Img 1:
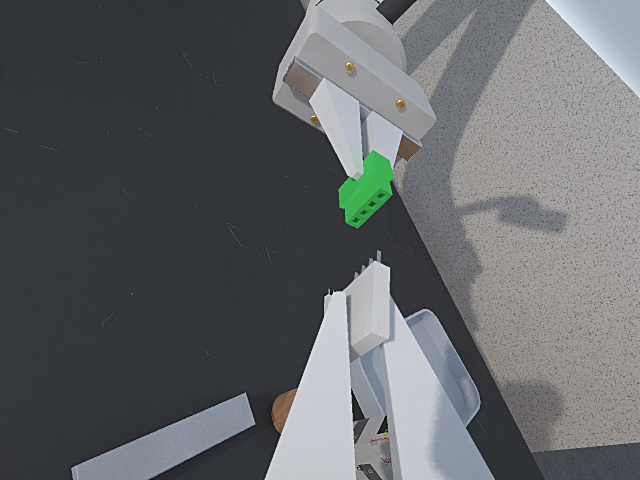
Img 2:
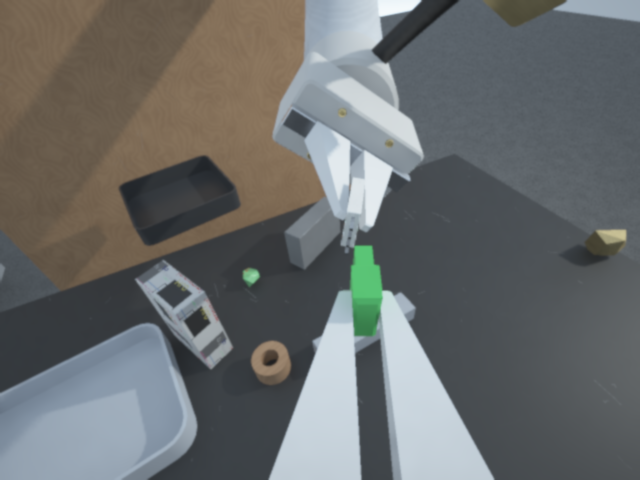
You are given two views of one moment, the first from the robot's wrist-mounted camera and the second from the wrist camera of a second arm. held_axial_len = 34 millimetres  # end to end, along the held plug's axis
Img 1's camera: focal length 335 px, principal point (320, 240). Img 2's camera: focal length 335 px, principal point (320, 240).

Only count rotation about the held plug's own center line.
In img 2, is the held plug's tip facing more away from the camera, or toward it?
toward
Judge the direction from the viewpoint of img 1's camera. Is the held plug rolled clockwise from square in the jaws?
yes
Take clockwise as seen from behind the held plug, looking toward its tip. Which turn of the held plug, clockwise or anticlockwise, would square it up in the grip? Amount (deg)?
anticlockwise, 29°
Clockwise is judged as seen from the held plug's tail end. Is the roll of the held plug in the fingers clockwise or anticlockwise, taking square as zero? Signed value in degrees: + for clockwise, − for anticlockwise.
29
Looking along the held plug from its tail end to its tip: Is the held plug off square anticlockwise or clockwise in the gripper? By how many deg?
clockwise, 29°
